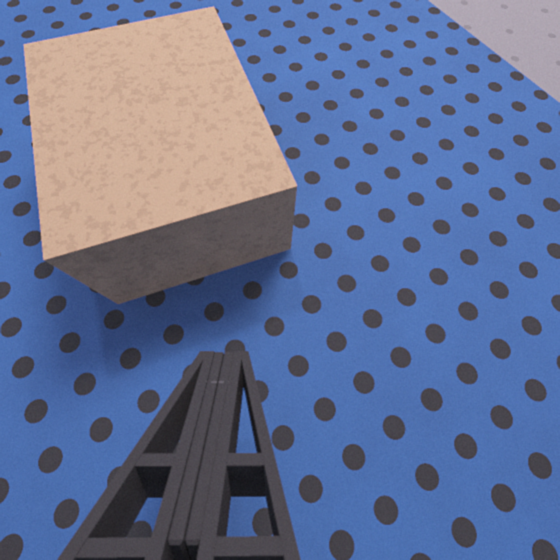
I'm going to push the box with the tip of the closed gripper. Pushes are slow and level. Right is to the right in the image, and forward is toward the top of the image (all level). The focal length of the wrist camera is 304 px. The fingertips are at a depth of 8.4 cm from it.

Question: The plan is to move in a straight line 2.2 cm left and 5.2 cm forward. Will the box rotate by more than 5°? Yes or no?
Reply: No

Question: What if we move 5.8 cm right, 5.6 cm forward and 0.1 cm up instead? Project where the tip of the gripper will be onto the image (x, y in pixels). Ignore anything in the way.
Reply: (405, 196)

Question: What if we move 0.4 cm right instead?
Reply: (239, 364)
